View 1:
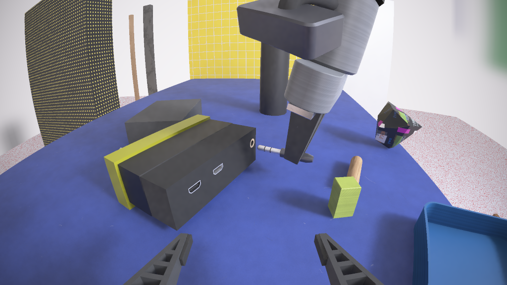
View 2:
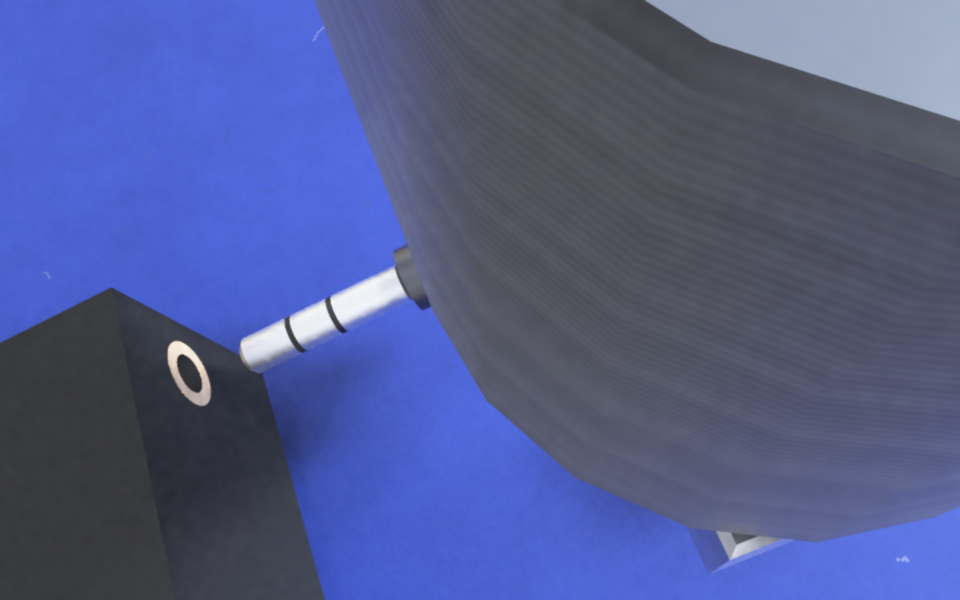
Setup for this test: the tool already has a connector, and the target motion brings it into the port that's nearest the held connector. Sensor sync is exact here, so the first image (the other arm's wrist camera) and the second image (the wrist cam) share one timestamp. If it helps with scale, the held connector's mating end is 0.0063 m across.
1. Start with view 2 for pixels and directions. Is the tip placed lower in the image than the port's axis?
Yes

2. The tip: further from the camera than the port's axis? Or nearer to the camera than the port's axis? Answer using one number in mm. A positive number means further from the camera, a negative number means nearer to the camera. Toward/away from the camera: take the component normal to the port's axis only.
3.4

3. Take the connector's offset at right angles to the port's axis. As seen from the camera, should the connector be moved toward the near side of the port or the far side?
near

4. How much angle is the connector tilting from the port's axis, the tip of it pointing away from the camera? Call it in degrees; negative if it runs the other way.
0
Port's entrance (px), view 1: (252, 143)
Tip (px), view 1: (258, 147)
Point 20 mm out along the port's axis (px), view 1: (267, 146)
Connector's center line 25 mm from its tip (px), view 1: (277, 151)
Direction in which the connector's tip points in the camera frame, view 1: [-0.89, -0.19, 0.42]
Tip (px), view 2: (246, 358)
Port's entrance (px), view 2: (189, 373)
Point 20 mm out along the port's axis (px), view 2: (298, 321)
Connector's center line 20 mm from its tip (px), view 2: (354, 306)
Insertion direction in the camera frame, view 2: [-0.90, 0.42, 0.11]
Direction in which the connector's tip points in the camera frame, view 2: [-0.90, 0.42, 0.11]
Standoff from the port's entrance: 8.4 mm
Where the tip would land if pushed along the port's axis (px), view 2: (202, 379)
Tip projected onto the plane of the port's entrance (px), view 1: (252, 145)
